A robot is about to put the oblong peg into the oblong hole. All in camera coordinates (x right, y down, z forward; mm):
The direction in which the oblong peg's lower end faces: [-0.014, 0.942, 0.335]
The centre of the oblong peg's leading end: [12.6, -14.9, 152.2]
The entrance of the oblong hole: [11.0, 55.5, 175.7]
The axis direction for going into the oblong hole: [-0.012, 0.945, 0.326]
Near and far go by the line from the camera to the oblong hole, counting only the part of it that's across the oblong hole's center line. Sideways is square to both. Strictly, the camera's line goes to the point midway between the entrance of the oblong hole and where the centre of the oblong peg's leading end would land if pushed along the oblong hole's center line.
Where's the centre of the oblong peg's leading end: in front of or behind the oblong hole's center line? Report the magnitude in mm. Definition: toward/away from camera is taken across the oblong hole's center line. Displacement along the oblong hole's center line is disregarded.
1 mm behind
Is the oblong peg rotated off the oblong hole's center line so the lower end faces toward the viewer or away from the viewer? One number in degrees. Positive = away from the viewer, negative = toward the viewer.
1
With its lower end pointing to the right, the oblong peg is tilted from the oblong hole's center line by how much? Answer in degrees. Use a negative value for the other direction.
0
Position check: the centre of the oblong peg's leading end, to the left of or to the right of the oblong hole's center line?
Right
